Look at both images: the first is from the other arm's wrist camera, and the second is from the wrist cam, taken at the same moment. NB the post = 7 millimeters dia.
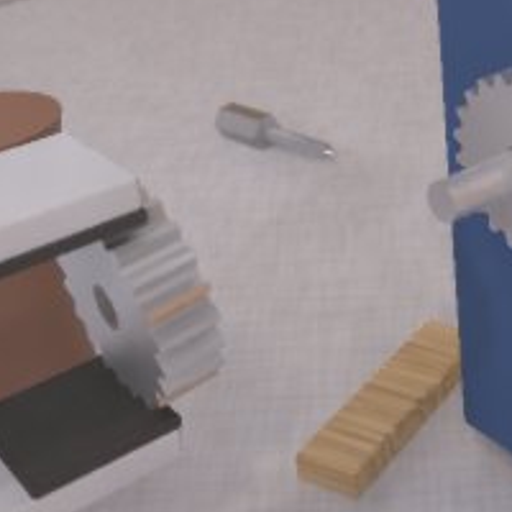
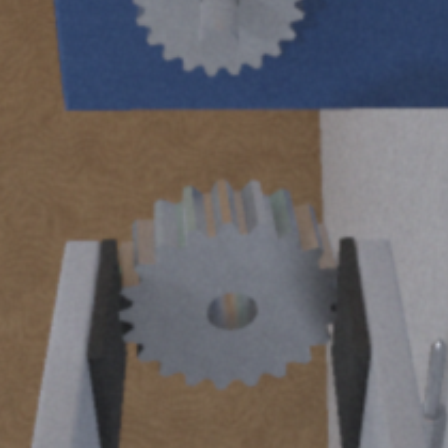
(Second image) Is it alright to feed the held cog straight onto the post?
Not yet. Tilt the held cog's tail end 5° to the left, pivoting on its leading end. Move the held cog 1.3 mm to the left and 14.0 mm nearer to the camera. Then guide it straight on.
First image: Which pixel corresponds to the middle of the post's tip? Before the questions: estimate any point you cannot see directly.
(441, 203)
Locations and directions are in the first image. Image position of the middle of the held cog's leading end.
(164, 277)
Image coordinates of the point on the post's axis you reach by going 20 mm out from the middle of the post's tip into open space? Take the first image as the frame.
(342, 247)
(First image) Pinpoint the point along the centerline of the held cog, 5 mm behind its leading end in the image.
(135, 292)
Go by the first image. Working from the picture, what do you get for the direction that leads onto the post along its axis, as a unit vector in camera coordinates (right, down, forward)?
[0.79, -0.28, 0.55]
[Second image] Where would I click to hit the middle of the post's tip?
(218, 46)
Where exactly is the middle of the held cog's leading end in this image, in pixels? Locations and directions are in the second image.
(226, 266)
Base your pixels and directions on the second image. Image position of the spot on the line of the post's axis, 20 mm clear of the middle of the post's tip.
(218, 106)
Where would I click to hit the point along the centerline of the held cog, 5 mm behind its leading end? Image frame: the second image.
(229, 289)
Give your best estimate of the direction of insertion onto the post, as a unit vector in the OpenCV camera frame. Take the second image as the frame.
[-0.03, -0.57, 0.82]
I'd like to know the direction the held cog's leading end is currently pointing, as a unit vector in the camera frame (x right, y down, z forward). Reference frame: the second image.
[-0.11, -0.57, 0.82]
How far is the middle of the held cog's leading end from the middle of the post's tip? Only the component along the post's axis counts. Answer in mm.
43.2 mm
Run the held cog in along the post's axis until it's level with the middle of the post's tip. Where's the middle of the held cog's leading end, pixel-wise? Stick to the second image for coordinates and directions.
(225, 112)
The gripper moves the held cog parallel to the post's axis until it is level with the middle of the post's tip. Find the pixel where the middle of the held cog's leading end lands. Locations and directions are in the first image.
(387, 183)
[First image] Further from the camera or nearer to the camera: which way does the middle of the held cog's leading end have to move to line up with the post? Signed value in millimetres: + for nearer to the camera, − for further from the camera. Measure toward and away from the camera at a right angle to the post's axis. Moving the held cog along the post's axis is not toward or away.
12.4
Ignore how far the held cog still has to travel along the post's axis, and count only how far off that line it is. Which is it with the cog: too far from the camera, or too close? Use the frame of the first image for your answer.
Too far from the camera, 12.4 mm.
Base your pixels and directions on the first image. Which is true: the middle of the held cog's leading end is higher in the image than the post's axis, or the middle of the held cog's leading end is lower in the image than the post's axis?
Higher
